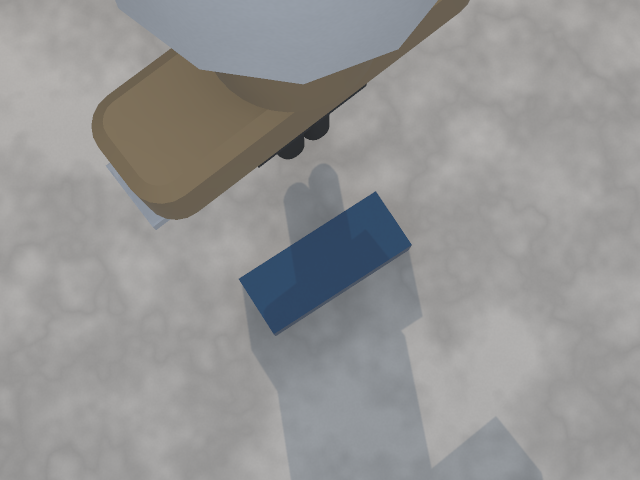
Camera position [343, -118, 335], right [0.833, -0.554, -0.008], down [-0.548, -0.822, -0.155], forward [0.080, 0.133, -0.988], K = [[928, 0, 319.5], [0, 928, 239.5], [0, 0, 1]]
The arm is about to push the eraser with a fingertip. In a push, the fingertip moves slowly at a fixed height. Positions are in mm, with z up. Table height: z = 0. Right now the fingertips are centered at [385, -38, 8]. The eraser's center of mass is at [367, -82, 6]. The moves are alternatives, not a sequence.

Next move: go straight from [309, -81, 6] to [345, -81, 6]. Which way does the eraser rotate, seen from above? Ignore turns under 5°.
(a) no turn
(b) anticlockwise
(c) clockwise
a

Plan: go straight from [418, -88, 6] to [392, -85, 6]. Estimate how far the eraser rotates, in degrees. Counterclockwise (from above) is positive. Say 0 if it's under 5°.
0

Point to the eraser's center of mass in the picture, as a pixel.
[325, 264]

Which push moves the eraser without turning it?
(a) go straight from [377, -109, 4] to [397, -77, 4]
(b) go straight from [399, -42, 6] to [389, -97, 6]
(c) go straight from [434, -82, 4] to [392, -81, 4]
(c)

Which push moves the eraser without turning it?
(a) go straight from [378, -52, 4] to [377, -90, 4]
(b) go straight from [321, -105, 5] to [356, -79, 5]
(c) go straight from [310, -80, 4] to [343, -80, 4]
(c)

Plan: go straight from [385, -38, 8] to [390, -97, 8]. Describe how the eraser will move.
It slides, and turns clockwise by about 45° (seen from above).

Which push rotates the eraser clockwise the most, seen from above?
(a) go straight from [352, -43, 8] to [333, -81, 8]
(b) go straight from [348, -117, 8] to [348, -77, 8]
(b)

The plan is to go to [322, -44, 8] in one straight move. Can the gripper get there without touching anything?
Yes.

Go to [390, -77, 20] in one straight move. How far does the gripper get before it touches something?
All the way
